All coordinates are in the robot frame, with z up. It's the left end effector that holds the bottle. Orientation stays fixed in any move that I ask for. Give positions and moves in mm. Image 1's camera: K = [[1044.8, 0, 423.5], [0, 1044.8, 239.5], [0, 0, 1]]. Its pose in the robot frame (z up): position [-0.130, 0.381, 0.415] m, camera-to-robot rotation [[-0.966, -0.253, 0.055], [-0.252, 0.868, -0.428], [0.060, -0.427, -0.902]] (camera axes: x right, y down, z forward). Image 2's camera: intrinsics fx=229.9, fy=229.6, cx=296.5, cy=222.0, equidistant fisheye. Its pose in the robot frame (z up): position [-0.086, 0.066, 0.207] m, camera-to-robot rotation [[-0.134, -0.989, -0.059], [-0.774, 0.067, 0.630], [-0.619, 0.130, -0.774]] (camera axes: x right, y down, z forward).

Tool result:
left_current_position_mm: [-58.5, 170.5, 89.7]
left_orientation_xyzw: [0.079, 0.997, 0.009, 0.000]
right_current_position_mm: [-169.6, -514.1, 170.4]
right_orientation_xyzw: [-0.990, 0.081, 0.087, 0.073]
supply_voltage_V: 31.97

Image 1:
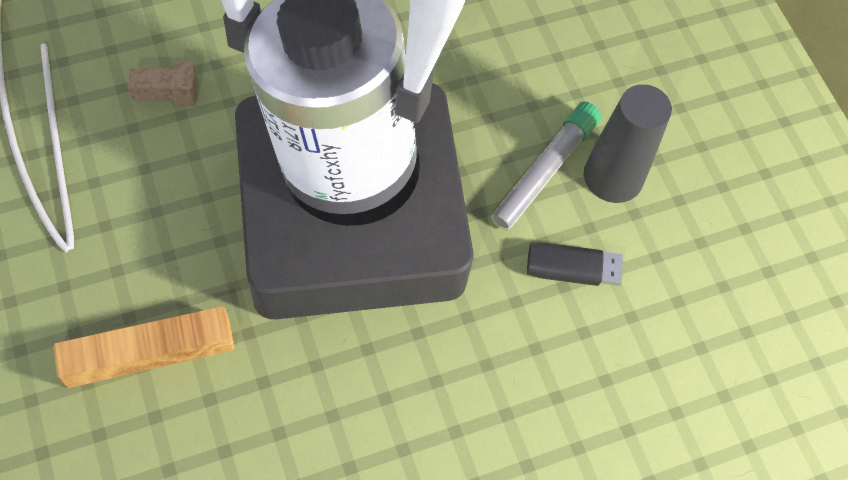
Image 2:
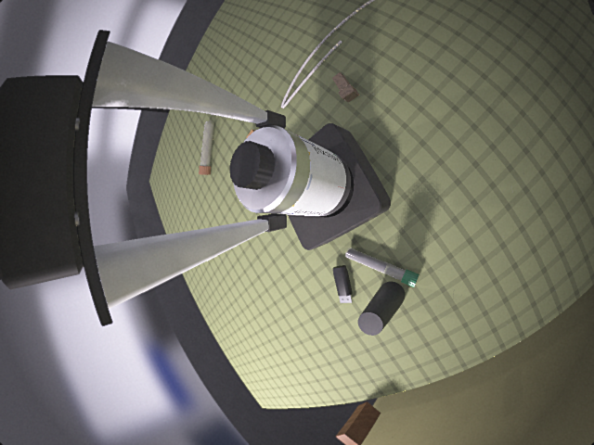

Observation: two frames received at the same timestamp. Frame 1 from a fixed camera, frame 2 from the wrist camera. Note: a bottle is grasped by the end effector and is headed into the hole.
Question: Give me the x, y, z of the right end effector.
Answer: [-169.6, -514.1, 170.4]
